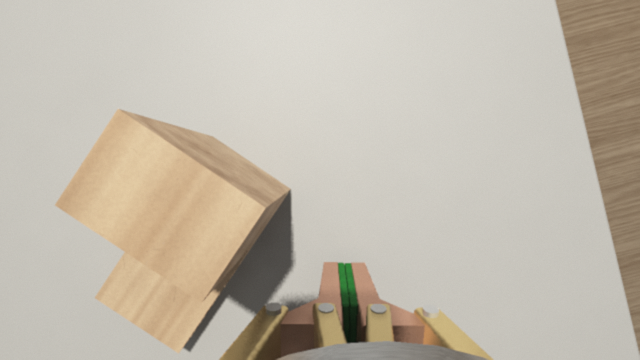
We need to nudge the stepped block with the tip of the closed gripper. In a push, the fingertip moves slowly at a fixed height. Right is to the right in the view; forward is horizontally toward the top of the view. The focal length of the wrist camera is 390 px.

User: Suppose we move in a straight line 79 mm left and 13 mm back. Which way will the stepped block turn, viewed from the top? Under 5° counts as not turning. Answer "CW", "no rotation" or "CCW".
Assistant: CW

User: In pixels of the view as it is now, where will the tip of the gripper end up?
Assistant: (140, 320)

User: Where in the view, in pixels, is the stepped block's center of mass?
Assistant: (199, 216)

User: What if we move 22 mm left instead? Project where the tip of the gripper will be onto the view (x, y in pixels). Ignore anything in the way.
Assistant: (287, 287)
